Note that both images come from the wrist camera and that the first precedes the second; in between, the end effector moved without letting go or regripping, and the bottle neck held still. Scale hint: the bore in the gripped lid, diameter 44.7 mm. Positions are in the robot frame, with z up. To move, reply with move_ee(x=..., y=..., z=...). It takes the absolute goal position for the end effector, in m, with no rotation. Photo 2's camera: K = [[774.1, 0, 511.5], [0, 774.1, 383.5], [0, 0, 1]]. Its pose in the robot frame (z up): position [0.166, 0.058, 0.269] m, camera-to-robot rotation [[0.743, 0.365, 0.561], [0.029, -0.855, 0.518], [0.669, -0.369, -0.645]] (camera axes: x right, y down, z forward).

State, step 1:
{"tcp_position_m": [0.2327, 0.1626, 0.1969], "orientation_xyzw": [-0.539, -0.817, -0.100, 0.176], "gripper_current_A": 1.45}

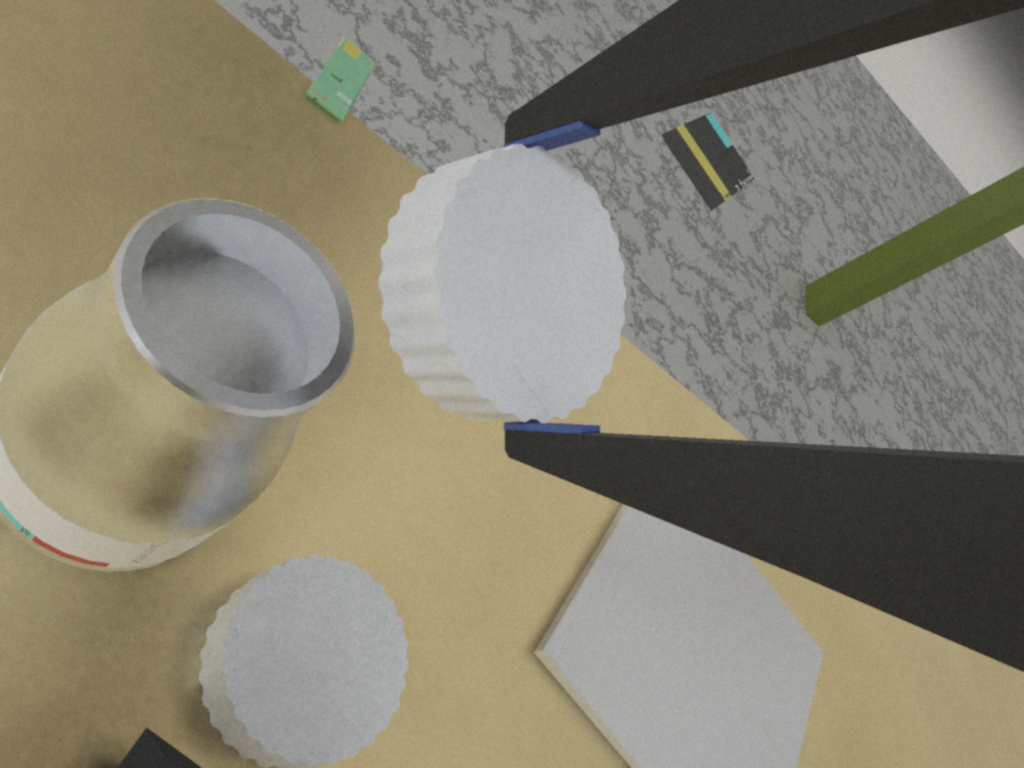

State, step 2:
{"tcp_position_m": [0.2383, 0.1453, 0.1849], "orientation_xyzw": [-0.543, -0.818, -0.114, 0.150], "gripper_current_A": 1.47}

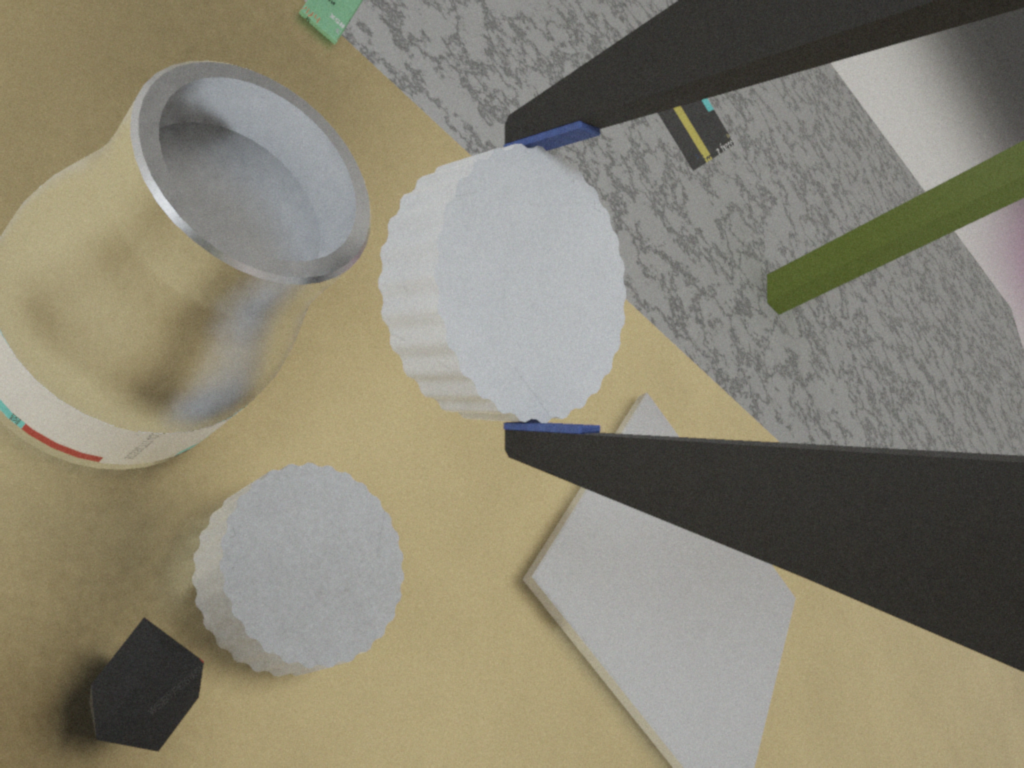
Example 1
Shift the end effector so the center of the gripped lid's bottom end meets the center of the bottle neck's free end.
move_ee(x=0.1961, y=0.1543, z=0.1758)
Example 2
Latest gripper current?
1.47 A
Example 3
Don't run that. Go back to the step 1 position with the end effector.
move_ee(x=0.2327, y=0.1626, z=0.1969)
